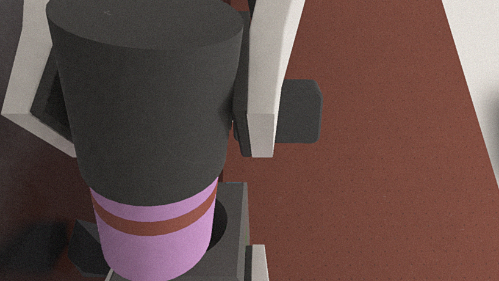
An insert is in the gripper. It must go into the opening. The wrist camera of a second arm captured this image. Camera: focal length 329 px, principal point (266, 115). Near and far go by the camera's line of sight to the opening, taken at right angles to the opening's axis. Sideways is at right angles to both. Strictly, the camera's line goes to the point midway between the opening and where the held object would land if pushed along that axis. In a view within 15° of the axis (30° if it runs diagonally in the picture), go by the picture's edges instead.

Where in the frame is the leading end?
(159, 234)

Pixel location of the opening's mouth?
(187, 222)

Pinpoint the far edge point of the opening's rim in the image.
(179, 195)

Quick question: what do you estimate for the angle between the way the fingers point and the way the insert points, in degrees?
61

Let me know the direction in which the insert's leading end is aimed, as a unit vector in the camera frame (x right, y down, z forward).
[-0.17, 0.81, 0.56]

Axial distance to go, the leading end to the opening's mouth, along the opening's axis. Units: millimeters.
19 mm

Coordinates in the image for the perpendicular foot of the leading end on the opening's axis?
(178, 178)

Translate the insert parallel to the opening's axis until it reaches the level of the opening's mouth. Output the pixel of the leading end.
(172, 280)

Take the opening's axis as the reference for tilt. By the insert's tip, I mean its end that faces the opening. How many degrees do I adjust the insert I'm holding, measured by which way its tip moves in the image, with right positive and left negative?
9°

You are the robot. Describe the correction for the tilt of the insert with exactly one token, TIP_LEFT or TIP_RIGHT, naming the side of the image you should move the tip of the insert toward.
TIP_RIGHT

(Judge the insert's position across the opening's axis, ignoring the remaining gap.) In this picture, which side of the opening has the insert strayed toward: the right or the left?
It has strayed toward the left.

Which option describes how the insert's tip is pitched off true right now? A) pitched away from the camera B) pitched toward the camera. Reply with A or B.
A

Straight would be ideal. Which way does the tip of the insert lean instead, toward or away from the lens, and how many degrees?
Away from the lens, 4°

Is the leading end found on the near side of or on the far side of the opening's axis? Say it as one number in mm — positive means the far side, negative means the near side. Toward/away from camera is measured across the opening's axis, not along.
-16

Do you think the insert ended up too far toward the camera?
Yes
